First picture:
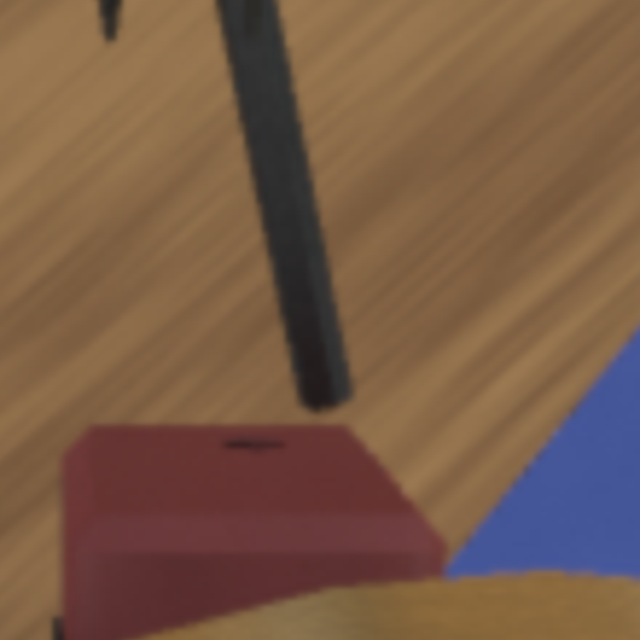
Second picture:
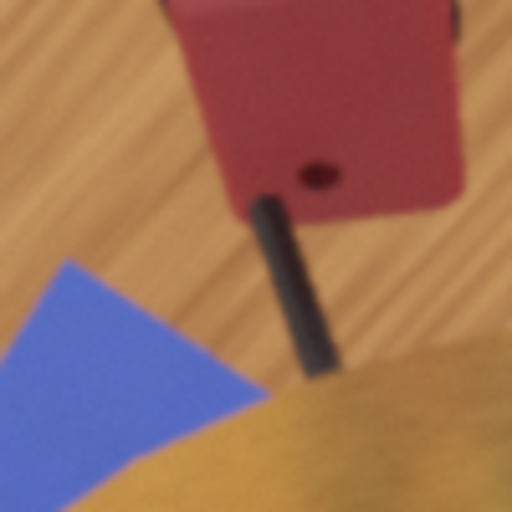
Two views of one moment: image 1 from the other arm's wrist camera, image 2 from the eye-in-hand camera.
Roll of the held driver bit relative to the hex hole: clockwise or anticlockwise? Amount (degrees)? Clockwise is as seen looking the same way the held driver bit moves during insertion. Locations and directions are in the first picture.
Unclear from this view: somewhere between 24° clockwise and 19° anticlockwise. A closer look or another angle would help.
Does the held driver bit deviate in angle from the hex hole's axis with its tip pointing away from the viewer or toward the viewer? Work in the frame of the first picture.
away
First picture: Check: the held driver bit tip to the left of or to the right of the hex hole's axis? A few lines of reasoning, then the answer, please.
Tip at (327, 404), hex hole at (252, 443)
Gap along the axis ≈ 2.6 mm
Pushed straight in, it lands at (325, 443)
Its miss has a component of 72.1 px to the right
Scale that way ≈ 15.22 px/mm
Offset = 72.1 / 15.22 = 4.7 mm
Answer: right
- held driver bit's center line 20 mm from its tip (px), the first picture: (263, 86)
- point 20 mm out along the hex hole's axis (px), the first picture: (266, 118)
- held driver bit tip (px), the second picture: (265, 206)
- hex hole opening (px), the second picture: (319, 178)
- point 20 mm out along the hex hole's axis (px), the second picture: (322, 367)
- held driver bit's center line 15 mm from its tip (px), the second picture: (309, 329)
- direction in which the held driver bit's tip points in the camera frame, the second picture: [-0.24, -0.80, 0.55]
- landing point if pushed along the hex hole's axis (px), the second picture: (265, 183)
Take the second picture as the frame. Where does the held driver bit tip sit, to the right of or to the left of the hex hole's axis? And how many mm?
left, 4.7 mm
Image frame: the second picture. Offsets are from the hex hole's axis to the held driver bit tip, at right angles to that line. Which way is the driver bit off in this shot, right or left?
It's off to the left.
